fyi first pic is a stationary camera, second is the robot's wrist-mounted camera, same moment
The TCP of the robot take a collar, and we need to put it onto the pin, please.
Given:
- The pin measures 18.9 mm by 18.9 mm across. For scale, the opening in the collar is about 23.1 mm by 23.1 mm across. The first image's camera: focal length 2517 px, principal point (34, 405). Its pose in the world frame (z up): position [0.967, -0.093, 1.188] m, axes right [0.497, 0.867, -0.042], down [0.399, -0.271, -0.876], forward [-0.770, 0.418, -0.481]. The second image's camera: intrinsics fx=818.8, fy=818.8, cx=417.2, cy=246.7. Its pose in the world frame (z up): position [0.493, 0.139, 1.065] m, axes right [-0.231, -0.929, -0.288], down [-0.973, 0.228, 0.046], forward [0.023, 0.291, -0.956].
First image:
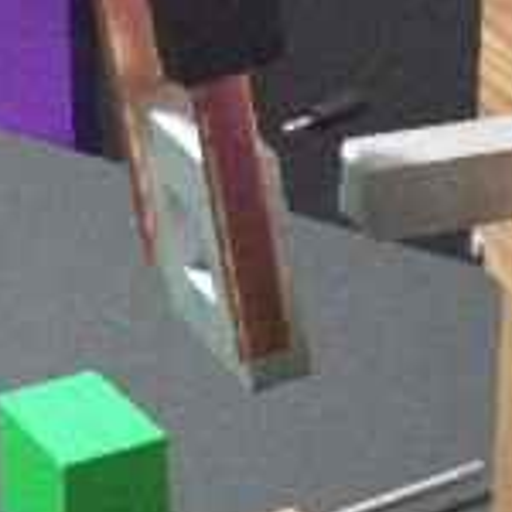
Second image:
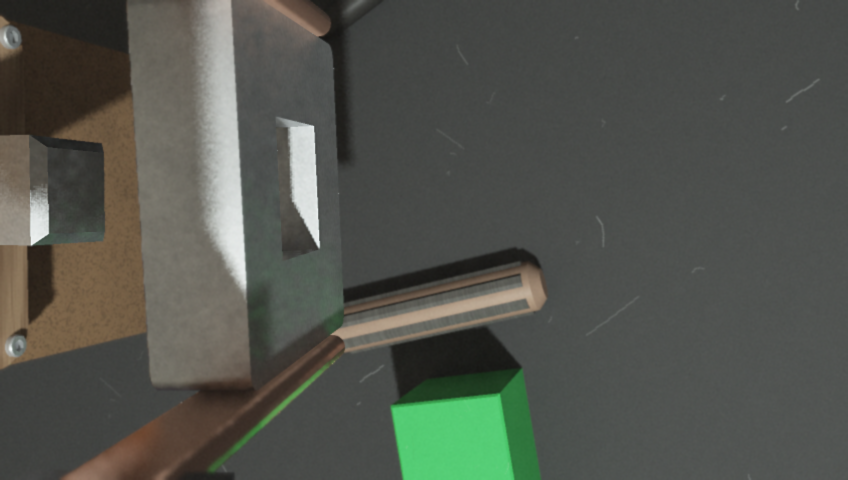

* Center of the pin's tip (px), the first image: (352, 192)
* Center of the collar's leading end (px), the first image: (249, 223)
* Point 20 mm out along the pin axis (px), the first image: (273, 204)
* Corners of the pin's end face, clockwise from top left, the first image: (341, 152), (364, 175), (363, 233), (340, 208)
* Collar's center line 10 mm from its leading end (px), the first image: (210, 235)
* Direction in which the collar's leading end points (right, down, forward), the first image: [0.93, -0.31, 0.17]
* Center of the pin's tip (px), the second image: (77, 191)
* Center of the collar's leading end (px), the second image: (215, 191)
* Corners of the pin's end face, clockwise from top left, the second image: (47, 147), (104, 152), (104, 231), (48, 233)
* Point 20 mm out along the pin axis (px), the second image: (173, 191)
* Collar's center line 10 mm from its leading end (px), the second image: (269, 189)
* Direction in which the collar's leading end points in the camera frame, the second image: [-0.99, 0.03, 0.14]
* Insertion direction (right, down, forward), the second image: [-0.96, -0.02, 0.29]
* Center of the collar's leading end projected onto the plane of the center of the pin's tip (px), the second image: (91, 191)
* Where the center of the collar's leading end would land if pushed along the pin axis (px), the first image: (351, 206)
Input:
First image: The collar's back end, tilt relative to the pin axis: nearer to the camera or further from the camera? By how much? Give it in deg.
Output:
Further, 2 degrees
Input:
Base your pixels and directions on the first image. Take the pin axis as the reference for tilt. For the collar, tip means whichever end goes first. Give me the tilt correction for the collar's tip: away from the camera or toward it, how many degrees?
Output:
Away from the camera, 2°
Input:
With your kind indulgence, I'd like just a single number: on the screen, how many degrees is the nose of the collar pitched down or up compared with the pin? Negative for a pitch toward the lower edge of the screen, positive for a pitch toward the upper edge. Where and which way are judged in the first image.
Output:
+9°
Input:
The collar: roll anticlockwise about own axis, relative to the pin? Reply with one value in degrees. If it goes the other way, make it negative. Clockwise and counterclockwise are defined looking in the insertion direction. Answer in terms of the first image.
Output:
+2
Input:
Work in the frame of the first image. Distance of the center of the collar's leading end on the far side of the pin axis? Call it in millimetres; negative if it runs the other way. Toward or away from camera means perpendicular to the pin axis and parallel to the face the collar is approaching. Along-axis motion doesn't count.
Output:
+1.6
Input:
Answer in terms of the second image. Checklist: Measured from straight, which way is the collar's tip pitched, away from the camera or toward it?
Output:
The tip is pitched 9° toward the camera.
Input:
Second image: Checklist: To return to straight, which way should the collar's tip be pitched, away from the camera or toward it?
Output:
The tip should be pitched 9° away from the camera.
